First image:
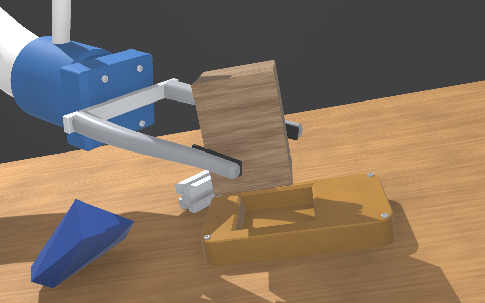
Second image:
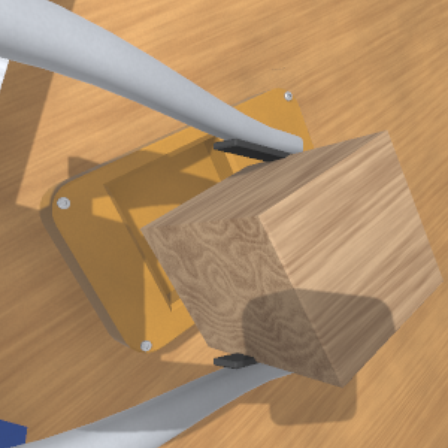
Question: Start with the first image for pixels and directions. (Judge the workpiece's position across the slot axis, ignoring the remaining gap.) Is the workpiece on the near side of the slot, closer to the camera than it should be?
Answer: Yes
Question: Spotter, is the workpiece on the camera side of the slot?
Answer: Yes
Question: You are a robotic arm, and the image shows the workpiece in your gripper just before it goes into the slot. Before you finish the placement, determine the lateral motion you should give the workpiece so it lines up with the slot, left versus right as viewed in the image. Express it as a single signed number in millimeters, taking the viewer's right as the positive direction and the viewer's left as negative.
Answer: +9 mm
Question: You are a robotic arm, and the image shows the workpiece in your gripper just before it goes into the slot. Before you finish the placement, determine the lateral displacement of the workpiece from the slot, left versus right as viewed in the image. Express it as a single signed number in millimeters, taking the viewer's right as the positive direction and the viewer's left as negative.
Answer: -9 mm
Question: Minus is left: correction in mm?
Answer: 9 mm
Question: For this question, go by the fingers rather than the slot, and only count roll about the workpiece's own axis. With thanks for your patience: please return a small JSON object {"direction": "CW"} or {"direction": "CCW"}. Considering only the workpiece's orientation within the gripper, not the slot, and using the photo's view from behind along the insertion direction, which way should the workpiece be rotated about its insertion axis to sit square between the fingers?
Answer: {"direction": "CW"}
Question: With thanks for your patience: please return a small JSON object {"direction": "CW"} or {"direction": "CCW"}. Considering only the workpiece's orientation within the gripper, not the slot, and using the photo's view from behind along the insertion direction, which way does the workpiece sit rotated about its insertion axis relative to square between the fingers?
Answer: {"direction": "CCW"}
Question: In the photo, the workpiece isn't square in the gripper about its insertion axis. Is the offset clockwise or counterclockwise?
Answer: Counterclockwise
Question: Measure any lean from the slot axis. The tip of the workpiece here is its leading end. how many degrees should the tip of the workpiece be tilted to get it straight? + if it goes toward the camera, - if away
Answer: -4°
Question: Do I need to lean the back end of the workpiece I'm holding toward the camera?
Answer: Yes.
